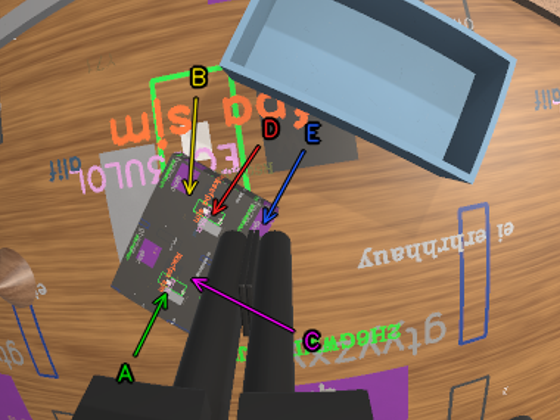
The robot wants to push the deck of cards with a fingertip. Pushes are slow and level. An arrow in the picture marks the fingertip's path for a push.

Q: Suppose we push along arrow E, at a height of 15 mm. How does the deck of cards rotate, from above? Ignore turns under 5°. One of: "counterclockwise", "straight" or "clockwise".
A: clockwise
